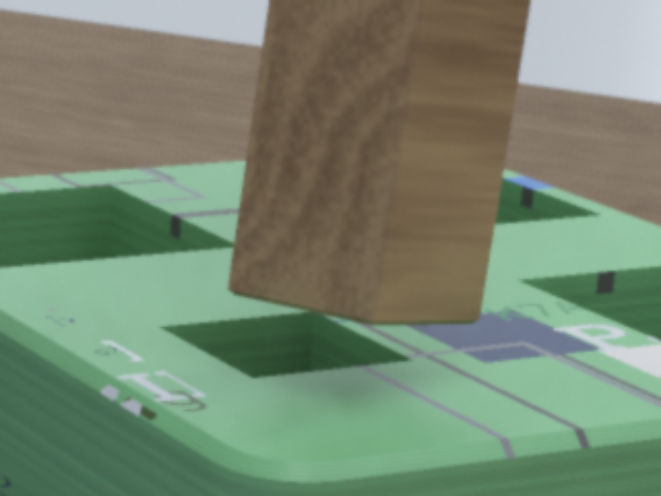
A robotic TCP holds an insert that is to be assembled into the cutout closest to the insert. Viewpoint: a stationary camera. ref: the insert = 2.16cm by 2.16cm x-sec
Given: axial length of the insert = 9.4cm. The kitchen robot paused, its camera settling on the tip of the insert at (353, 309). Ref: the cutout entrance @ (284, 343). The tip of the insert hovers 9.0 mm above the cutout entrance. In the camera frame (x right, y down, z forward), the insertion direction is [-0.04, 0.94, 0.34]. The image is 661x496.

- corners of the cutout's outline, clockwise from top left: (158, 326), (314, 311), (414, 360), (252, 378)
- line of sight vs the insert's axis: 84 degrees
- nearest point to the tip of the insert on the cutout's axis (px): (289, 274)
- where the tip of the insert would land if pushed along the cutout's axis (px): (347, 381)
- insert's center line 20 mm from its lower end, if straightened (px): (367, 144)
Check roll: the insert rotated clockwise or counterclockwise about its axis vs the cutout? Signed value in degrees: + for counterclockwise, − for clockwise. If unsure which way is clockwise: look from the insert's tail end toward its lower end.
20
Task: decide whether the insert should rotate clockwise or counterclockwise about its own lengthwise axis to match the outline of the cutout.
clockwise
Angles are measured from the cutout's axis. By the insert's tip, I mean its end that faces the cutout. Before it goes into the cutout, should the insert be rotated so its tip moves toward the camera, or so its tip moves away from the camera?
It should be rotated so its tip moves away from the camera.
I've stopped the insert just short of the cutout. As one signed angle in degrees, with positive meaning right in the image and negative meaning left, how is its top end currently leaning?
4°
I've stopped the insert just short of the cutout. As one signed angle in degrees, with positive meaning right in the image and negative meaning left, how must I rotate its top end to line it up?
-4°
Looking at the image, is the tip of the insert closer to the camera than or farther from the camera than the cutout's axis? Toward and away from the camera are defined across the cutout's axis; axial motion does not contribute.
closer
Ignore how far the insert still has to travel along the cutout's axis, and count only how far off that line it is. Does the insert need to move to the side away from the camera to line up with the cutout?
Yes
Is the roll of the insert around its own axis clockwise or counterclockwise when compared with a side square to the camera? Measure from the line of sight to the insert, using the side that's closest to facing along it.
clockwise
